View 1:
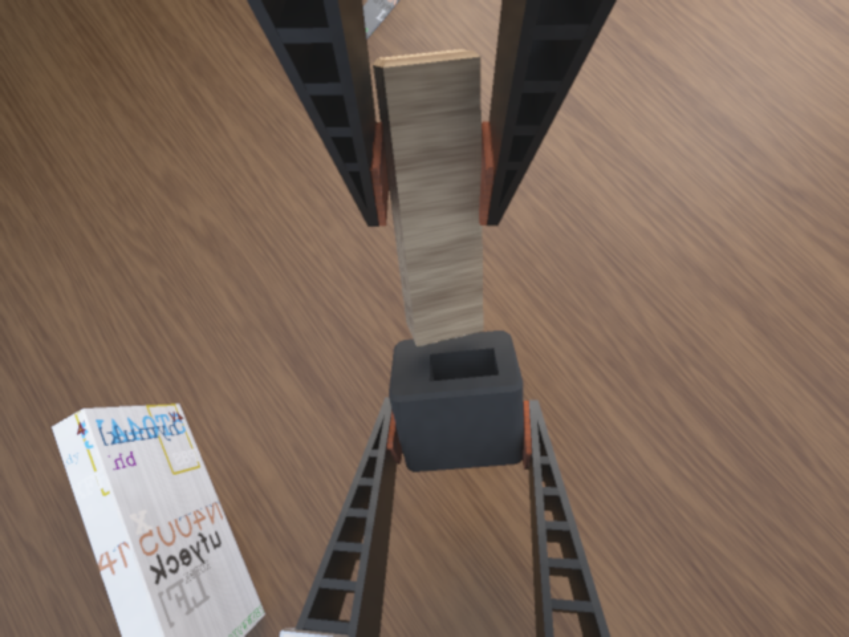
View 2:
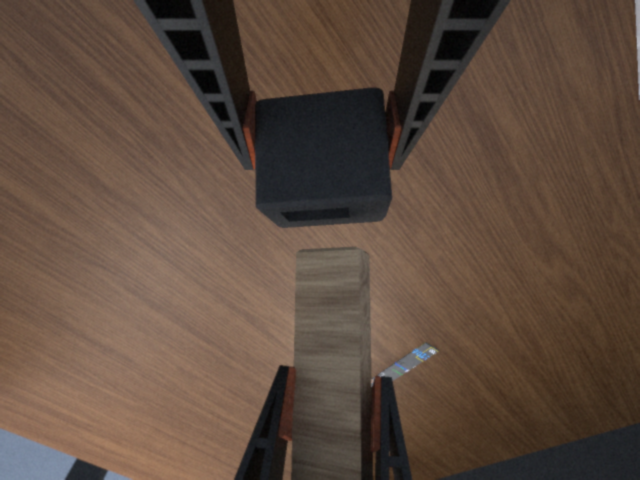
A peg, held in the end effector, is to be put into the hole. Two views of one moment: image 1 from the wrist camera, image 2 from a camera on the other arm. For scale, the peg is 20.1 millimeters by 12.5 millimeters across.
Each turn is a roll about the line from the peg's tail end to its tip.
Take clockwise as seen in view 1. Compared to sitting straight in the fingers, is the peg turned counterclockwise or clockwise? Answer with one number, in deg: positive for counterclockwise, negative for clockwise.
+16.2
